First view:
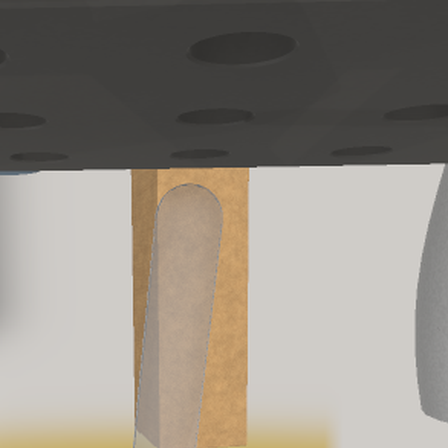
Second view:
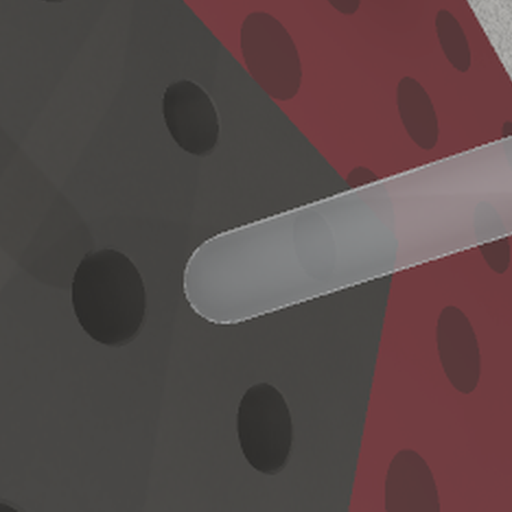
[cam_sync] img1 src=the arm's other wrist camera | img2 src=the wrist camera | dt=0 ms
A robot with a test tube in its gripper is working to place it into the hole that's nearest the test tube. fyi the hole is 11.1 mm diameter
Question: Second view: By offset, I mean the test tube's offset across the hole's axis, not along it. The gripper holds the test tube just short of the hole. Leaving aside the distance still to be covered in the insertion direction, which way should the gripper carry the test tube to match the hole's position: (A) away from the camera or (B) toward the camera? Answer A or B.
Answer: B
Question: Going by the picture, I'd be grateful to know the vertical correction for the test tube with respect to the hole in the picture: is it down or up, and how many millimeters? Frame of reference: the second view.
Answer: Up, 2.6 mm
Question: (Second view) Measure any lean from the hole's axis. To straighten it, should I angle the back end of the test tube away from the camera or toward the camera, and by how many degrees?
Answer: Toward the camera, 7.9 degrees
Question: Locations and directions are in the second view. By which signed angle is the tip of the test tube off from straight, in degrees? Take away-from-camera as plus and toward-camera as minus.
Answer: -7.9°
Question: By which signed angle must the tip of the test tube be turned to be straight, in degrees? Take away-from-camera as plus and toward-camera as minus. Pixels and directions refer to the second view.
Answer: +7.9°
